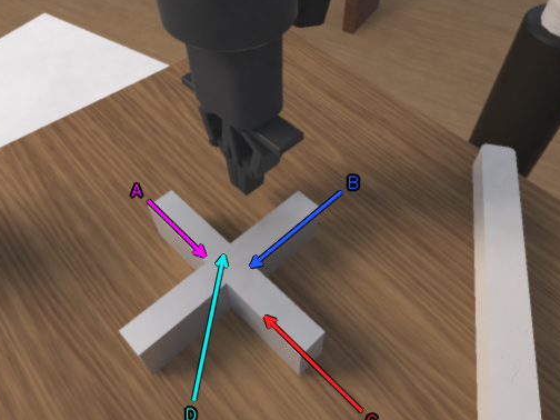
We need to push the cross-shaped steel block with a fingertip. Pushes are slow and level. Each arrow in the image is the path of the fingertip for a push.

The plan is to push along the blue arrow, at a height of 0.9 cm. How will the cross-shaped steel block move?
It slides along with almost no turn.
